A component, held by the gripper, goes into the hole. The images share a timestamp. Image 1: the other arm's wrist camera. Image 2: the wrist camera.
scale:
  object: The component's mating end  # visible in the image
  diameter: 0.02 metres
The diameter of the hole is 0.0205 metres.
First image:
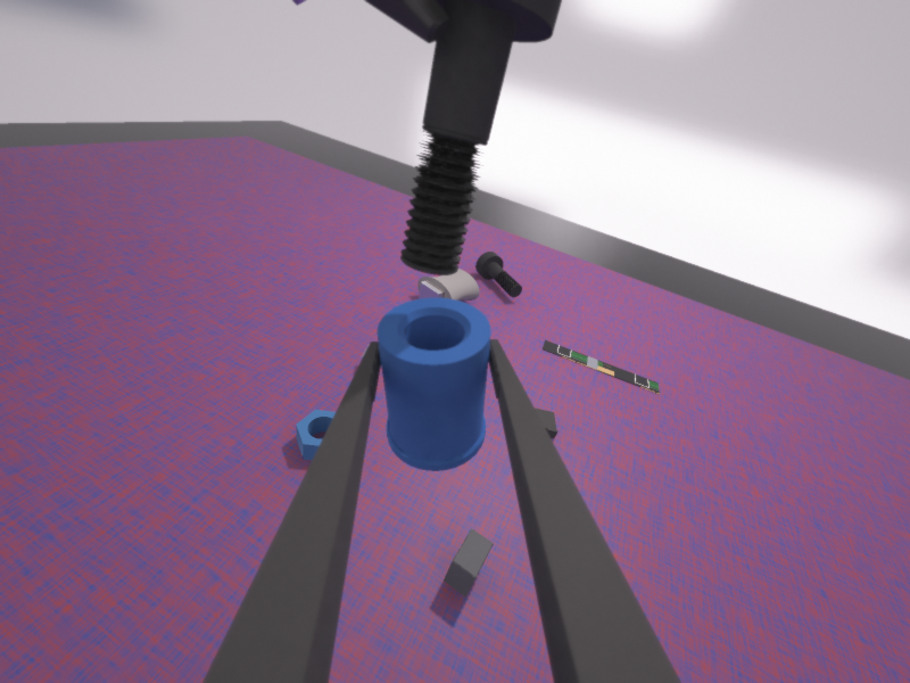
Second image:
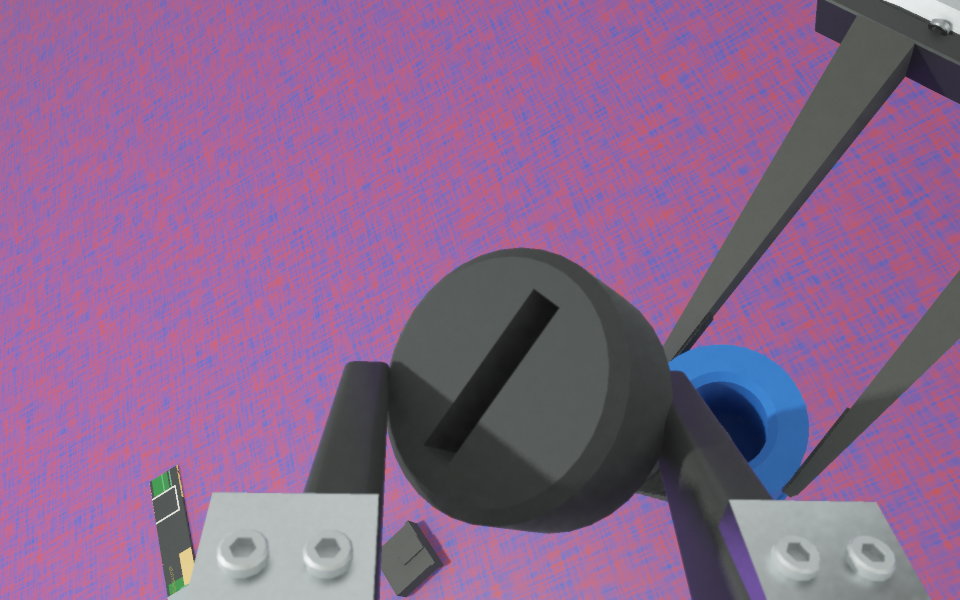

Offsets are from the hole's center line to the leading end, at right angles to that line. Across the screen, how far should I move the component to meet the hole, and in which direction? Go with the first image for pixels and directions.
1.2 mm to the right
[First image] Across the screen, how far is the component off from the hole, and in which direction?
1.2 mm to the left
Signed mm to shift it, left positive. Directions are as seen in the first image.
-1.2 mm
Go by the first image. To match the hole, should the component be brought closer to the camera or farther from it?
Closer
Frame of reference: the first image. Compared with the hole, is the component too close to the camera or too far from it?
Too far
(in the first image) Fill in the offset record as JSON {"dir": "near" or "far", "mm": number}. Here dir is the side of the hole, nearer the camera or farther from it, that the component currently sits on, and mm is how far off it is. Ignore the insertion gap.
{"dir": "far", "mm": 11.9}
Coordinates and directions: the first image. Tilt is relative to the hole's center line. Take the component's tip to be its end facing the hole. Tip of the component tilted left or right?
Left
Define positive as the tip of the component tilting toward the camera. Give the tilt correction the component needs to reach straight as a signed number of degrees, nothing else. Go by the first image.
-9
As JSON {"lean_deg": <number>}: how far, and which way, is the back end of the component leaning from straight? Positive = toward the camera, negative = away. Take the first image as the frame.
{"lean_deg": -9}
